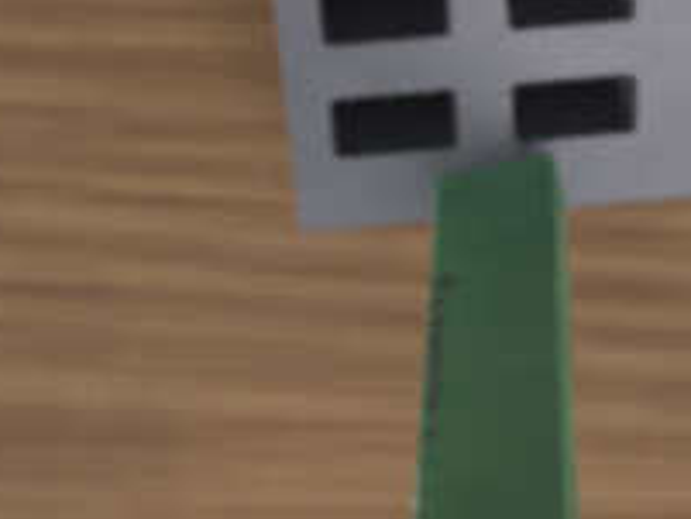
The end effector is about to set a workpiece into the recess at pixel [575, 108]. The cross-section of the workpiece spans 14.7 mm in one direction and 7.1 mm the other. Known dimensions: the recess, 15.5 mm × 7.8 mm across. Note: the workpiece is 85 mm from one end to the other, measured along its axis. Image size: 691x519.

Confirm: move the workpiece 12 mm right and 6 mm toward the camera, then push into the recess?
Not yet. Swing the workpiece's tail end 8.7° right and 7.1° toward the camera, pivoting on its tip. Roll it 12.0° clockwise, as seen from its tail end. Then make that move, and guide it straight in.

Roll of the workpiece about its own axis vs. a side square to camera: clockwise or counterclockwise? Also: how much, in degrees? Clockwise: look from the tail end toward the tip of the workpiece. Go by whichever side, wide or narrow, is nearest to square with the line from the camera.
15.5° counterclockwise
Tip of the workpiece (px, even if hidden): (500, 186)
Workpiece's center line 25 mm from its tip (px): (499, 306)
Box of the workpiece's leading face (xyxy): [442, 155, 559, 217]
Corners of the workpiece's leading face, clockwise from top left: (442, 179), (548, 155), (559, 194), (454, 217)
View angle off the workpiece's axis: 31.9°
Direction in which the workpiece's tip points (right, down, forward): [0.01, -0.55, 0.84]
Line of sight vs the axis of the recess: 21.6°
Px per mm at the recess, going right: 8.2
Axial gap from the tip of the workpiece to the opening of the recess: 2 mm
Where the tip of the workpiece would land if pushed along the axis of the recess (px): (499, 181)
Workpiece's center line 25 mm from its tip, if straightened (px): (523, 273)
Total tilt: 11.2°
